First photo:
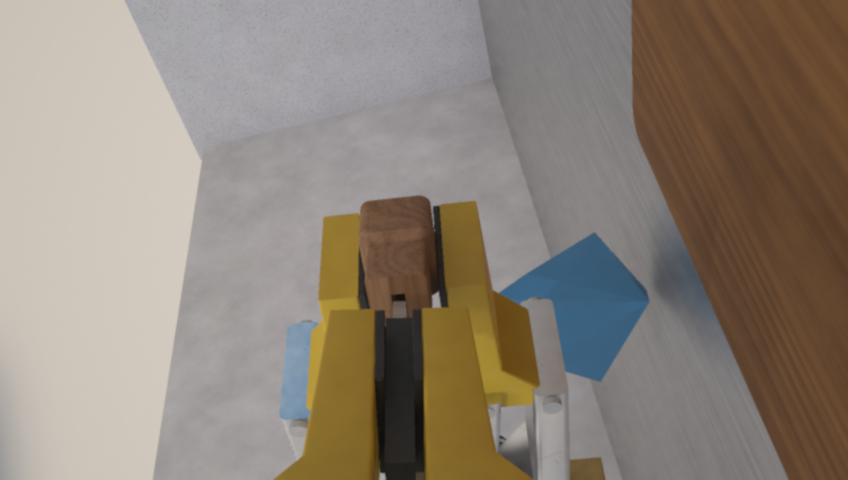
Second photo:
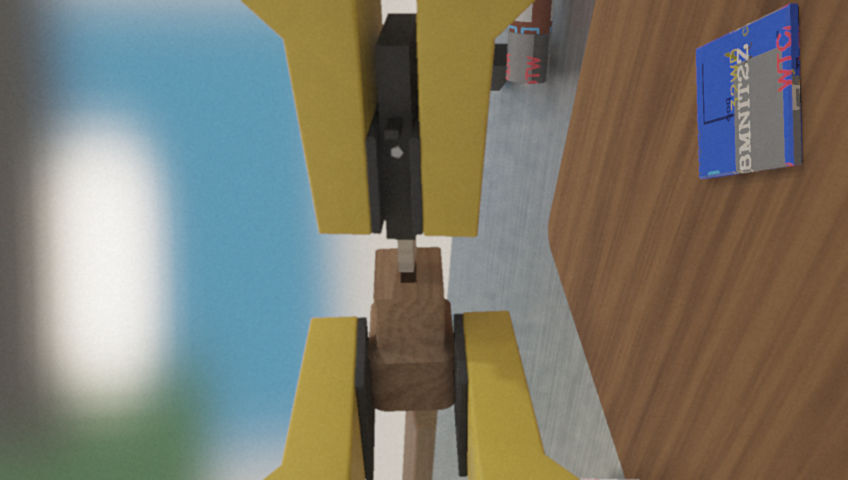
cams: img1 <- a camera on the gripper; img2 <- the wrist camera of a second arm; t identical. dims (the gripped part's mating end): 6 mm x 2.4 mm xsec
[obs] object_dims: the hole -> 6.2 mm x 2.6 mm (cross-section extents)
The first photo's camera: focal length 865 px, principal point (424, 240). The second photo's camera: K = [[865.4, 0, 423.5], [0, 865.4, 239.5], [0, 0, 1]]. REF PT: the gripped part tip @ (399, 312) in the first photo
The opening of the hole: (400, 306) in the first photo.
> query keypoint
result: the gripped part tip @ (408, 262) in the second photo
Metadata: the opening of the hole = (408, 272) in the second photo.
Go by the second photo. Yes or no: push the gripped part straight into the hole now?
No. Roll the gripped part 6° counterclockwise, as seen from its tail end. Then guide it straight in.

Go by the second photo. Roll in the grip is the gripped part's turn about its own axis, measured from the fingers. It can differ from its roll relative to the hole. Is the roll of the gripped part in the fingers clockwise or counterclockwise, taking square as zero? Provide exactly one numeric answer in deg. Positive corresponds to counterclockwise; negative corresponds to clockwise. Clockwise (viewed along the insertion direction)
0
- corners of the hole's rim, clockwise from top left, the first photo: (390, 294), (404, 293), (409, 317), (395, 319)
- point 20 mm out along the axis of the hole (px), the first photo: (400, 388)
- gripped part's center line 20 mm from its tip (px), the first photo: (400, 396)
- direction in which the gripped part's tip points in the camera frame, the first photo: [-0.03, -0.63, 0.78]
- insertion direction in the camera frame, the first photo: [-0.03, -0.63, 0.78]
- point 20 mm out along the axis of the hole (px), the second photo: (403, 162)
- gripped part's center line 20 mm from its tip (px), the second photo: (403, 150)
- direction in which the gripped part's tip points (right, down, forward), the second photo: [0.03, 0.85, 0.53]
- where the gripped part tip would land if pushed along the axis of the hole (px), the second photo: (408, 271)
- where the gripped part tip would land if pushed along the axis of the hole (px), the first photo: (399, 305)
